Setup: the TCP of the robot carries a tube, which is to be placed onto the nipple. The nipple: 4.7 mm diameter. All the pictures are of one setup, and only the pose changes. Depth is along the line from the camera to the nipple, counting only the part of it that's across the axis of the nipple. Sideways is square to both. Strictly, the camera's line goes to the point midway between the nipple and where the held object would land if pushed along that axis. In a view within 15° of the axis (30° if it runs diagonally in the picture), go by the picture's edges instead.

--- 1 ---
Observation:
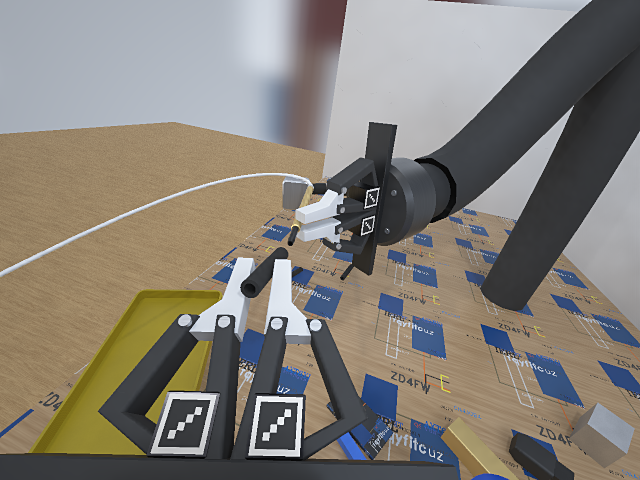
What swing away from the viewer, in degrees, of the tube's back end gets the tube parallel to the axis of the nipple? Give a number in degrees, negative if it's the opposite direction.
8

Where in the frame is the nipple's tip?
(290, 243)

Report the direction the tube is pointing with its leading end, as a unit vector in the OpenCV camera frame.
[0.15, -0.27, 0.95]

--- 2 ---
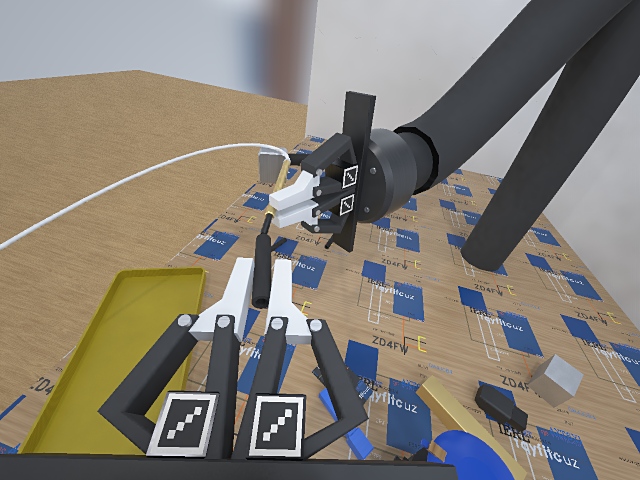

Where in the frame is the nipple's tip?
(263, 235)

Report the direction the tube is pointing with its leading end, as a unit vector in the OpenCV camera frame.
[-0.15, -0.60, 0.79]

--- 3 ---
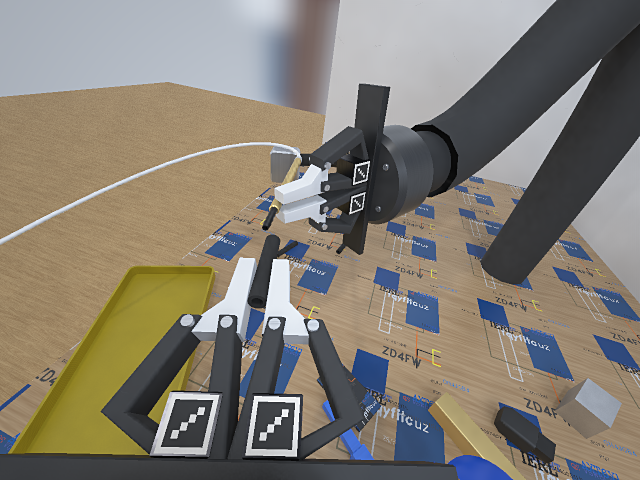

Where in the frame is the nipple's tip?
(265, 228)

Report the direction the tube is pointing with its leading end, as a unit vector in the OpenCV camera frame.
[0.00, -0.58, 0.81]

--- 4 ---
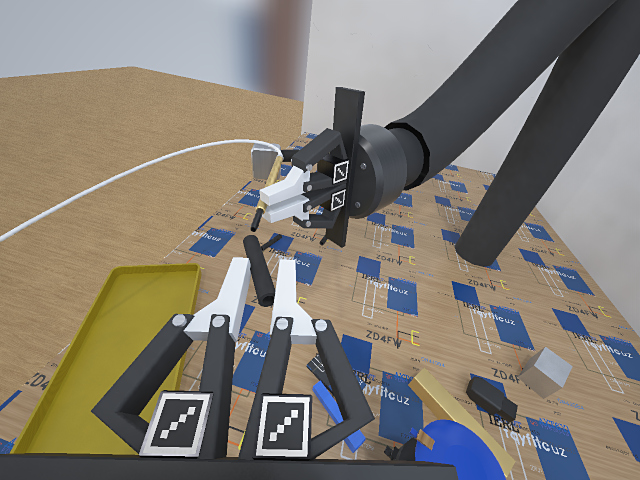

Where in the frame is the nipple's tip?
(253, 229)

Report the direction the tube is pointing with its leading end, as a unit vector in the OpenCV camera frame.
[-0.37, -0.56, 0.74]
